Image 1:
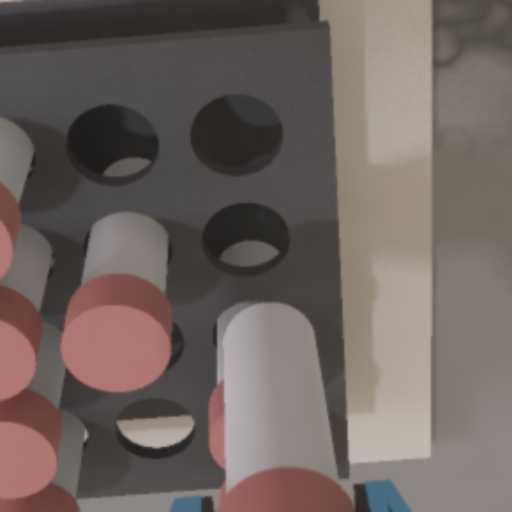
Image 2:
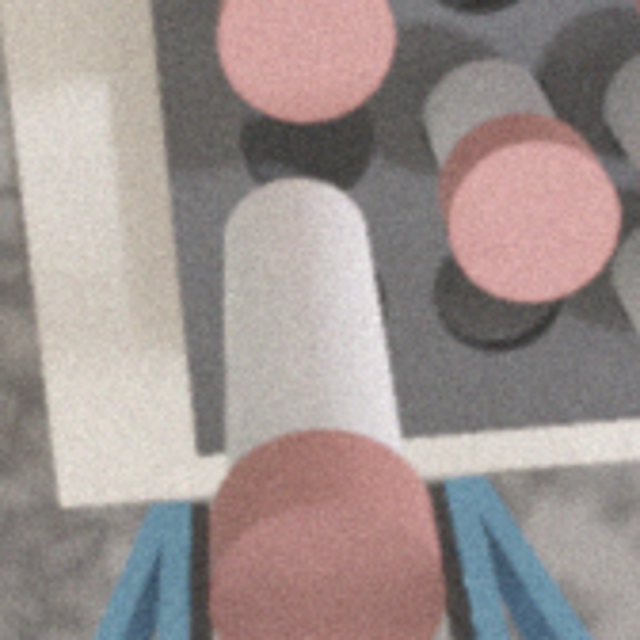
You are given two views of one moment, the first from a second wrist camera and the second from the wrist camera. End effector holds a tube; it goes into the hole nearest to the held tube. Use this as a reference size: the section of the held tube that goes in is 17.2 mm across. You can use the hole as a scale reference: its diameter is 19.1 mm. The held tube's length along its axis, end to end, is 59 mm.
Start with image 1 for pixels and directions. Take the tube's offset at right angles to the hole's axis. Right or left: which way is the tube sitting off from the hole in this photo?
right
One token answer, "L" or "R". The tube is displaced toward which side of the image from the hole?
R
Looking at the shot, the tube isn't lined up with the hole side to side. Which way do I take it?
Left
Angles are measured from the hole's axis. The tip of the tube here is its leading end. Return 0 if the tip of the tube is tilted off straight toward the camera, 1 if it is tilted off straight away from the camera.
1
